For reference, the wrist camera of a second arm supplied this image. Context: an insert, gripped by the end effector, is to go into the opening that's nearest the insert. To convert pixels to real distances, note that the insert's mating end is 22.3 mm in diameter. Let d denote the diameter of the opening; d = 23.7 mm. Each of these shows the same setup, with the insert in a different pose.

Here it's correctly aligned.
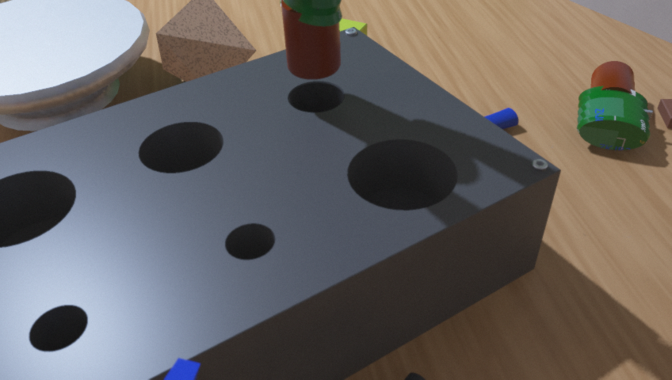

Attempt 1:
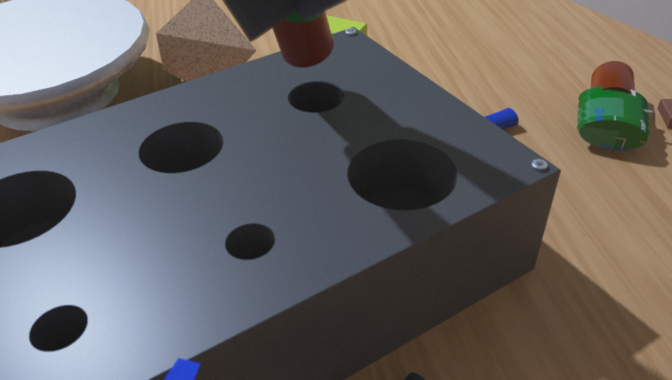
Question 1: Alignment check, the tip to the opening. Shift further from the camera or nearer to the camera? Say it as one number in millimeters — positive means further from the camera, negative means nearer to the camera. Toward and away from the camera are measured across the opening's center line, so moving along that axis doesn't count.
-6
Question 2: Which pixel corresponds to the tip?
(308, 50)
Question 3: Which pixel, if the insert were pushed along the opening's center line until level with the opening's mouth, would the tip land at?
(311, 89)
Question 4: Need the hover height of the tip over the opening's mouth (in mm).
19

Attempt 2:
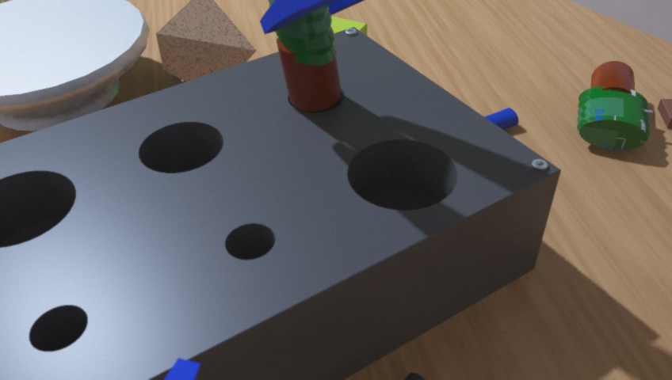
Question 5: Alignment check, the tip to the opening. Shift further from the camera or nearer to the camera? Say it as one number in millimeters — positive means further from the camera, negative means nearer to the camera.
+3
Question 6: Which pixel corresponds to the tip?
(315, 96)
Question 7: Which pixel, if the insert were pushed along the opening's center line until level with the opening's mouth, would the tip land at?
(315, 100)
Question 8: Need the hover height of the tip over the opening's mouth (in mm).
2

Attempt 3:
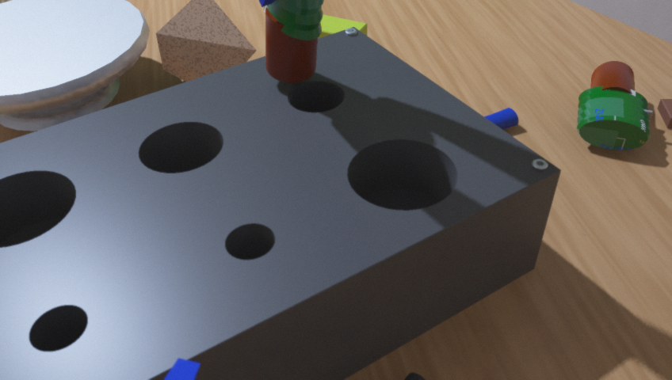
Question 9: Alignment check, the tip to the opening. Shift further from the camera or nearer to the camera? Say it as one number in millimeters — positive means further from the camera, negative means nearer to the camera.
-15
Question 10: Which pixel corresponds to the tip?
(290, 68)
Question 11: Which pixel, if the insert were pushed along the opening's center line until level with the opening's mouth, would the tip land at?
(291, 79)
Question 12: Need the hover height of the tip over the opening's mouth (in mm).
6

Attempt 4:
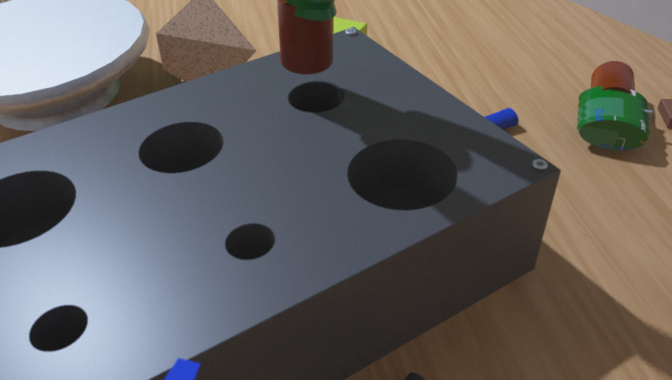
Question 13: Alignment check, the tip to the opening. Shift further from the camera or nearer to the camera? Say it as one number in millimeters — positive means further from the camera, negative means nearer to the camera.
-5
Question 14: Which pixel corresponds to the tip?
(306, 62)
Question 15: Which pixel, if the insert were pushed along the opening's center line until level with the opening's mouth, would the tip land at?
(309, 90)
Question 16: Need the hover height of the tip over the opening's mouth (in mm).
14

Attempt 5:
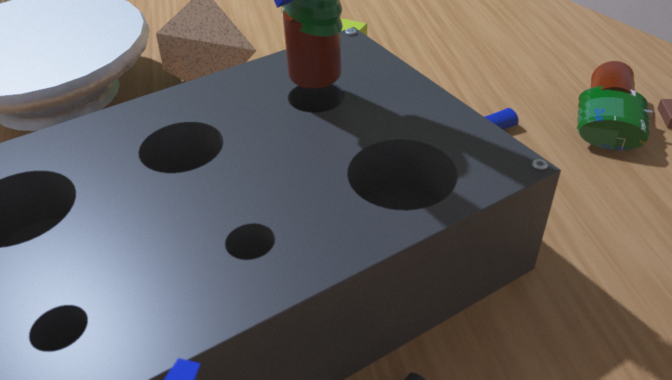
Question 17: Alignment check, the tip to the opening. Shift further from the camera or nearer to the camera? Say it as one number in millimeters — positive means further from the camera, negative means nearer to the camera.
-1
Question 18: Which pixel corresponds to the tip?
(315, 74)
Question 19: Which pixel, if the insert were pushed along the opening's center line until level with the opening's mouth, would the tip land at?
(316, 95)
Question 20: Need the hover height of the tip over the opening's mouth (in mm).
10

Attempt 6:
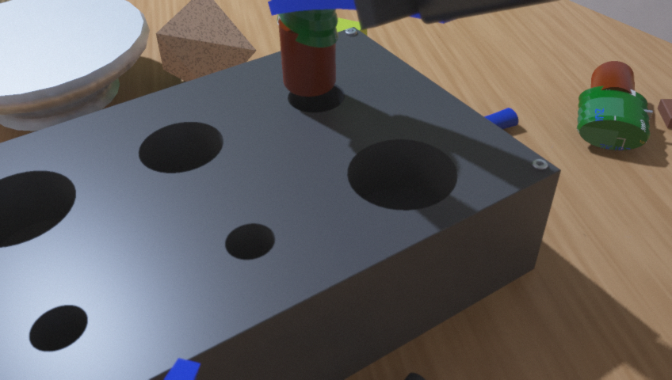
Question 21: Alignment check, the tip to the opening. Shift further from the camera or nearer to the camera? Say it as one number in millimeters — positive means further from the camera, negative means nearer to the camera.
0
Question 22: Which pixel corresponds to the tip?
(309, 82)
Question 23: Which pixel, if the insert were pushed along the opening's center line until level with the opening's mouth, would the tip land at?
(310, 97)
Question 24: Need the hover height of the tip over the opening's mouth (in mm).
8

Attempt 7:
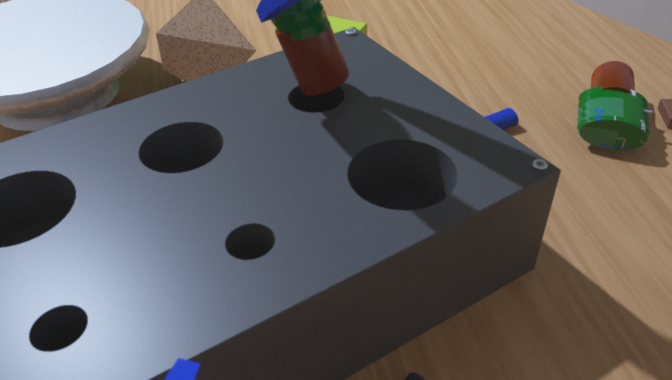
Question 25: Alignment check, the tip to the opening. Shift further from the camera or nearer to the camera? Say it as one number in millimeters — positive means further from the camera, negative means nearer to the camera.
-3
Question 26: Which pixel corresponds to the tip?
(325, 82)
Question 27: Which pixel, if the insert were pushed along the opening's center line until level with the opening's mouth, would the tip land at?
(326, 91)
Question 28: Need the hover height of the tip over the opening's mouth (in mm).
5
